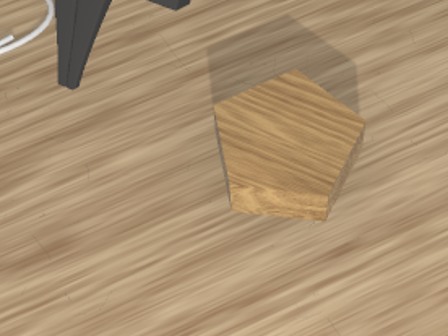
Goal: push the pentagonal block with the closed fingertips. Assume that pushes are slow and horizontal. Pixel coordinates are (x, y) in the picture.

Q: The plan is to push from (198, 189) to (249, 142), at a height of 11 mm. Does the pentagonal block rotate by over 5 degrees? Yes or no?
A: Yes
